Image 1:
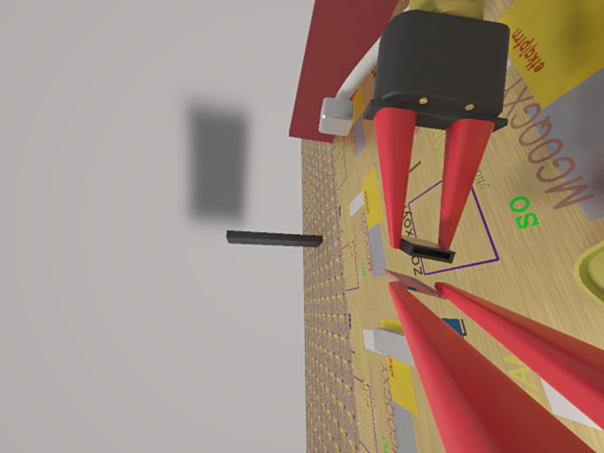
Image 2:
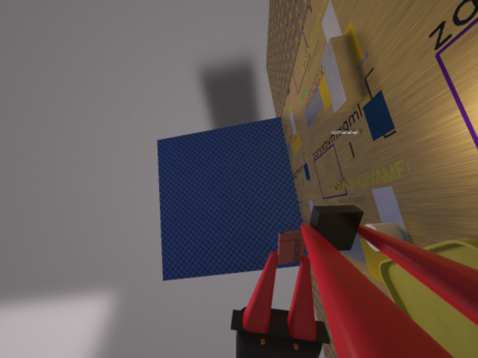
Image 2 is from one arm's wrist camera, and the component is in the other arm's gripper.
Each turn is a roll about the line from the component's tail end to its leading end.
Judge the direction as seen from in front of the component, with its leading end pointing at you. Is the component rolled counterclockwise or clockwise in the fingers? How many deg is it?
16 deg counterclockwise
